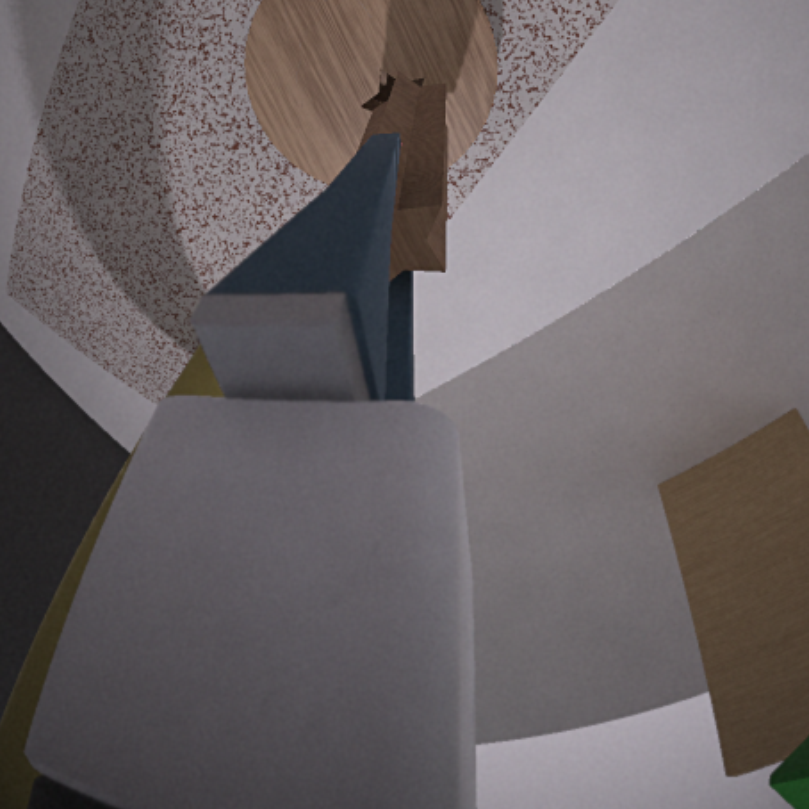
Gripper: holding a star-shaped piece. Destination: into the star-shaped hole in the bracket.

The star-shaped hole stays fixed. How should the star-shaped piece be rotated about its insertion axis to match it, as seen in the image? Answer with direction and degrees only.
counterclockwise 4 degrees
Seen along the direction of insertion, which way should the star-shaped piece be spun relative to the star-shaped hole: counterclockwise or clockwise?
It should be spun counterclockwise.
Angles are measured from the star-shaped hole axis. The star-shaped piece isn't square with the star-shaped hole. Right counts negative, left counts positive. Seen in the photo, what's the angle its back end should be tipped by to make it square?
3°
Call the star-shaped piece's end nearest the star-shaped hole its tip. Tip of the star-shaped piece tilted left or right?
Left
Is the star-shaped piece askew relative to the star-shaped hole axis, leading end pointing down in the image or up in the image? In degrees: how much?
6° up
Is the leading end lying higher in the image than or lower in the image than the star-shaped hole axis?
higher
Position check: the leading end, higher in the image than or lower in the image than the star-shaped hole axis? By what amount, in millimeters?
4 mm higher
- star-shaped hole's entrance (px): (396,102)
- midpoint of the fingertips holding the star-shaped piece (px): (394,194)
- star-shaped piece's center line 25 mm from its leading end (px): (410,125)
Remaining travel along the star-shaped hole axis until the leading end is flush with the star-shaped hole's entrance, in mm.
Can't tell exactly from this far: about 9 to 41 mm. A closer look would help.
